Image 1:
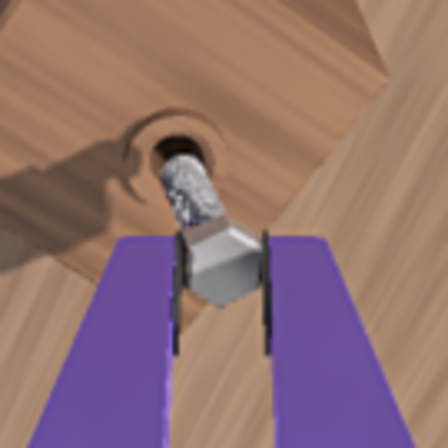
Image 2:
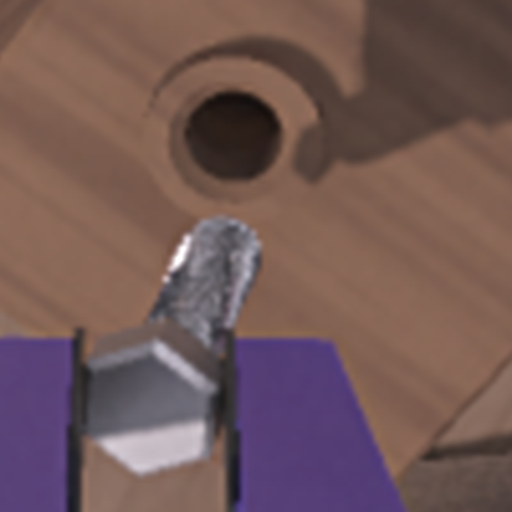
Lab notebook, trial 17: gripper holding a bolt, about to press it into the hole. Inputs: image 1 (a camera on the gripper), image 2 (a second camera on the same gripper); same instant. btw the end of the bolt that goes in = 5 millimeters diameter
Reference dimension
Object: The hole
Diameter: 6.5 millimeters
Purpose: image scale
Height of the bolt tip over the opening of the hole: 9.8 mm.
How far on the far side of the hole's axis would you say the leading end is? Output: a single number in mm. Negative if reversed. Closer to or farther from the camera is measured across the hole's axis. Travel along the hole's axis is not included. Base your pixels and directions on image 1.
-3
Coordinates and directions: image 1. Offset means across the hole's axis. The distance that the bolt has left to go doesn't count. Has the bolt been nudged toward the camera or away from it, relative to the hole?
Toward it
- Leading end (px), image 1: x=181, y=175
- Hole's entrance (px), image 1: x=177, y=164
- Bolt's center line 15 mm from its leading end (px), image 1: x=210, y=238
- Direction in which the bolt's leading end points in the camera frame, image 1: [-0.21, -0.54, 0.82]
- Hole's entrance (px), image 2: x=233, y=142
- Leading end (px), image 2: x=224, y=251
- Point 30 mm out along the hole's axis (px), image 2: x=195, y=353
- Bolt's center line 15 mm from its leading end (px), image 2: x=173, y=357
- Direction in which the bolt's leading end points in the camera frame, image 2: [0.23, -0.53, 0.82]
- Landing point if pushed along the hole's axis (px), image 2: x=235, y=187
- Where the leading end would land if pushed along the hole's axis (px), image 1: x=175, y=138
